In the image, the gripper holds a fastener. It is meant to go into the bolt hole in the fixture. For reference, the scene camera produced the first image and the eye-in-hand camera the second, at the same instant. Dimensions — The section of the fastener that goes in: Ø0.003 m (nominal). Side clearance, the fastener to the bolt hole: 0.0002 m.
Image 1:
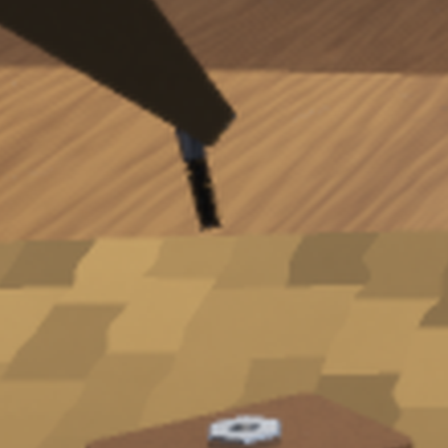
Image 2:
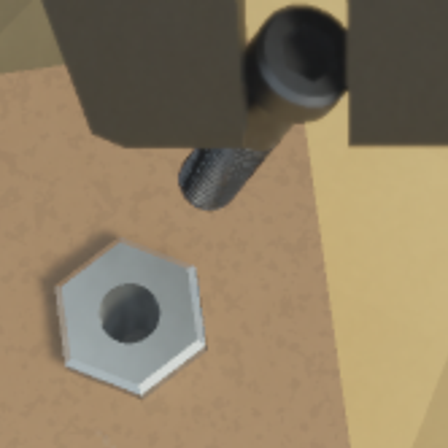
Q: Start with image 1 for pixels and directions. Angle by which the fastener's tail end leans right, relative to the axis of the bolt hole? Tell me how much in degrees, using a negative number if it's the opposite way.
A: -9.7
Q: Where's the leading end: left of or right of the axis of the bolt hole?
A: left
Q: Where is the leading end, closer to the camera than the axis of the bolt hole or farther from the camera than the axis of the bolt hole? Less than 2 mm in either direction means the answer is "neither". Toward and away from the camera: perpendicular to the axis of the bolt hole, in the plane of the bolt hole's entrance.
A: farther
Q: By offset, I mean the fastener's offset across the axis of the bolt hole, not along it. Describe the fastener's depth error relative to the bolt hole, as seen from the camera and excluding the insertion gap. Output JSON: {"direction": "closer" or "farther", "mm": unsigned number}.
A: {"direction": "farther", "mm": 5.3}
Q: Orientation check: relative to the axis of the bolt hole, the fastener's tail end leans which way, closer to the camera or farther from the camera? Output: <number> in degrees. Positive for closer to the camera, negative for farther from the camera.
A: -18.0
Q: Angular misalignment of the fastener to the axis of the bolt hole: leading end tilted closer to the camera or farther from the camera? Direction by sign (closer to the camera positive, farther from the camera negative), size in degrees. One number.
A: 18.0
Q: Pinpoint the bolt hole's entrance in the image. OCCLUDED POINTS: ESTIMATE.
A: [244, 427]
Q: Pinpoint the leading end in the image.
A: [211, 228]
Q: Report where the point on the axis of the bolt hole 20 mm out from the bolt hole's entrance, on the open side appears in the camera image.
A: [233, 255]
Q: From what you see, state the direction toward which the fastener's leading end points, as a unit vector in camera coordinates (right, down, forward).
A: [0.24, 0.97, -0.09]
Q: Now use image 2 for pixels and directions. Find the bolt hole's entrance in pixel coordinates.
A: [129, 313]
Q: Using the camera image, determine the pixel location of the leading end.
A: [206, 183]
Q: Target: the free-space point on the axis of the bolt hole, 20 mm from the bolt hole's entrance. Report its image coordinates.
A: [90, 202]
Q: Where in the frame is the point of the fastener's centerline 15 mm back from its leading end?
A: [303, 60]
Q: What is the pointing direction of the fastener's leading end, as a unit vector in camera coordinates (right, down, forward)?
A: [-0.32, 0.14, 0.94]
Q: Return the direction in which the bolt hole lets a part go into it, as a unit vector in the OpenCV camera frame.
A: [0.02, 0.09, 1.00]
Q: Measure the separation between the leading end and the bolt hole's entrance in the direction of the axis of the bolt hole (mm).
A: 21.8 mm
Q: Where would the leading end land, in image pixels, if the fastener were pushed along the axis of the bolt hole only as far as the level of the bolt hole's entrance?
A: [232, 307]
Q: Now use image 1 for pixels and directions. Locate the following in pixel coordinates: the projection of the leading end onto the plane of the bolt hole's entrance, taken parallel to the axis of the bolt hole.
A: [223, 414]
